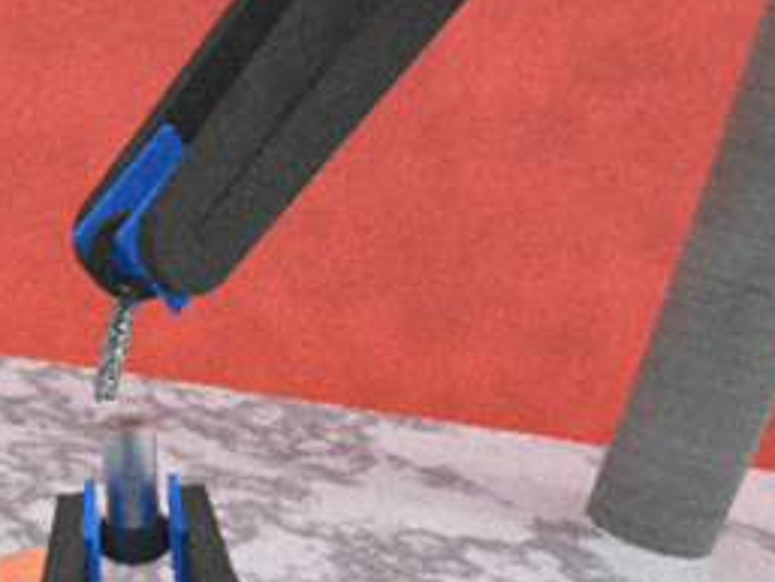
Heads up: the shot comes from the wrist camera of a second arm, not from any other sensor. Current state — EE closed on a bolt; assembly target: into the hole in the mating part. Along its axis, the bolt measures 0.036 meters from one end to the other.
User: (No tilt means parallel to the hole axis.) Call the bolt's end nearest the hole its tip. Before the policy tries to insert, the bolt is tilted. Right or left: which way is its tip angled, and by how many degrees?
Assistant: Left, 14 degrees
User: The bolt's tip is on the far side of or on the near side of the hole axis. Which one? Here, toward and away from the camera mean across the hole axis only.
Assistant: far side
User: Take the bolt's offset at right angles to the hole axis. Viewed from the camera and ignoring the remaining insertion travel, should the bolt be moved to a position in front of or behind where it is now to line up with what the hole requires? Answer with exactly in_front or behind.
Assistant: in_front
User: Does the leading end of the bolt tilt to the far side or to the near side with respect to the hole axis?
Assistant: far side
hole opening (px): [127, 422]
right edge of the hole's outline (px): [142, 421]
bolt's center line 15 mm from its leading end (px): [120, 325]
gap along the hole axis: 2.6 mm
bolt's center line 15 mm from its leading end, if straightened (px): [96, 310]
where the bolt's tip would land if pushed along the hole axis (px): [104, 412]
